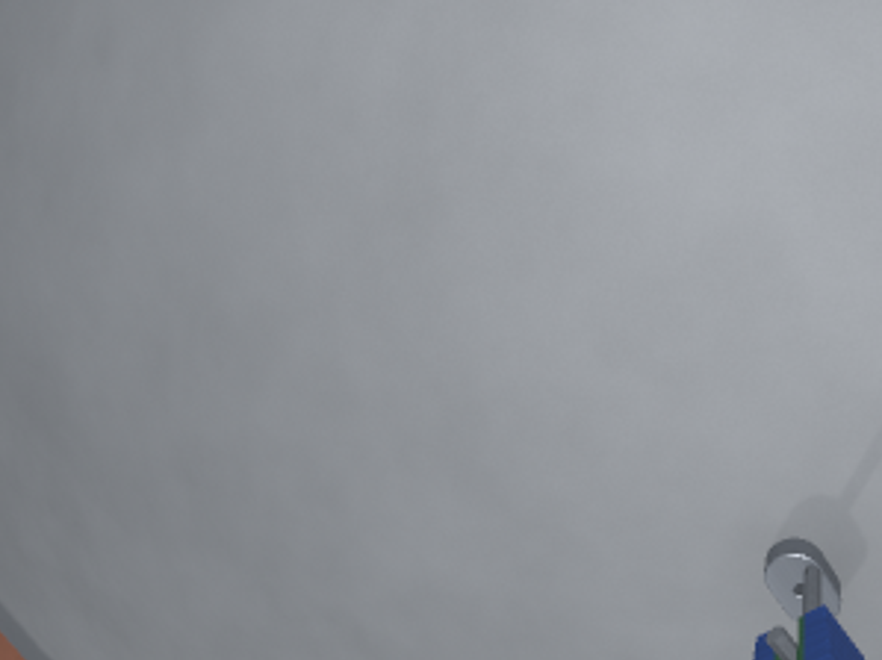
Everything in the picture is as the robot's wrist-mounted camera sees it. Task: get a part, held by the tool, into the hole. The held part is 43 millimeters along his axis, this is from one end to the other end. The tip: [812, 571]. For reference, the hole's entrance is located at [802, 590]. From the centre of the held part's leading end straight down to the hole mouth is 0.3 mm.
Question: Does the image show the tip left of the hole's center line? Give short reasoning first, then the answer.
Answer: Tip at [812, 571], hole at [802, 590]
Gap along the axis ≈ 0.3 mm
Pushed straight in, it lands at [812, 570]
Its miss has a component of 8.5 px right
Scale that way ≈ 3.94 px/mm
Offset = 8.5 / 3.94 = 2.2 mm
Answer: No
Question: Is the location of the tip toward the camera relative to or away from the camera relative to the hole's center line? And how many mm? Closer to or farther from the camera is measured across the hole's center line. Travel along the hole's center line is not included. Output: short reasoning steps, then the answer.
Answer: Tip at [812, 571], hole at [802, 590]
Gap along the axis ≈ 0.3 mm
Pushed straight in, it lands at [812, 570]
Its miss has a component of 20.3 px toward the camera
Scale that way ≈ 3.01 px/mm
Offset = 20.3 / 3.01 = 6.7 mm
Answer: 6.7 mm toward
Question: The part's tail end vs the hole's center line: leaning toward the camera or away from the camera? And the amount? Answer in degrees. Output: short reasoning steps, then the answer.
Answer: If it were straight, the part would be seen about 39° from end-on
It's seen about 33° from end-on
Its tail end leans 39 - 33 = 6° toward the camera, so its tip points away from the camera
Answer: 6° toward
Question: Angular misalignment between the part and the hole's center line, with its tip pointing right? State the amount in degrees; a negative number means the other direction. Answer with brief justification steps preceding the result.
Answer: Tip at [812, 571]
10 mm back along its center line: [812, 594]
If it were straight, that would be at [811, 597]
The difference has a component of 0.9 px right
At about 4.17 px/mm, that's 0.9 / 4.17 = 0.2 mm
Its tail end leans asin(0.2 / 10) = 1° that way, so its tip points left
Answer: -1
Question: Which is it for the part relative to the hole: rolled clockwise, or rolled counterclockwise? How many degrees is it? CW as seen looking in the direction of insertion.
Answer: Can't tell exactly from this view: probably between 28° clockwise and 24° counterclockwise. I'd look again from closer, or from another side.
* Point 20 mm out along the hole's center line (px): [800, 645]
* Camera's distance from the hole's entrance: 18.9 cm
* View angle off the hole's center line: 41°
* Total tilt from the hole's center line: 6°
